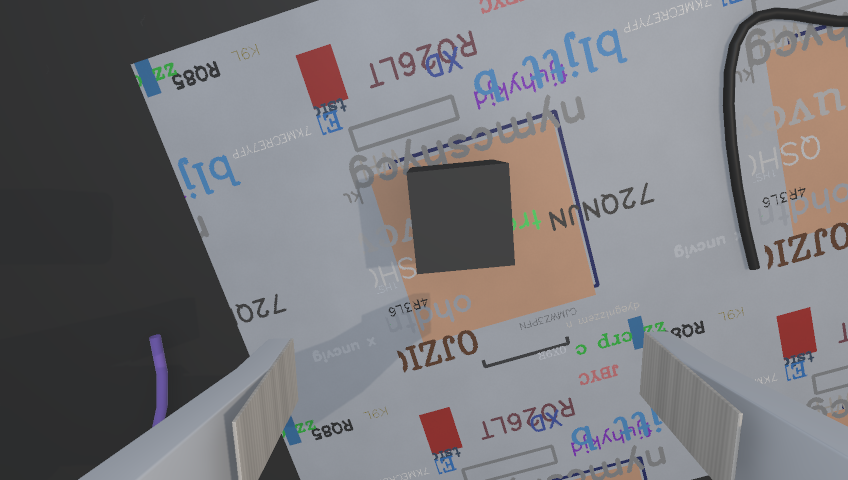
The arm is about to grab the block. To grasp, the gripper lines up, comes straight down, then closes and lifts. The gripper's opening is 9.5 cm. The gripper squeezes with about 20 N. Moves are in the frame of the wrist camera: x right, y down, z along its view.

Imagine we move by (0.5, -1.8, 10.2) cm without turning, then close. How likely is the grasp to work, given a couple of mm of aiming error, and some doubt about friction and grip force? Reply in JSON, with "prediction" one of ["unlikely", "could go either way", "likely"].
{"prediction": "unlikely"}
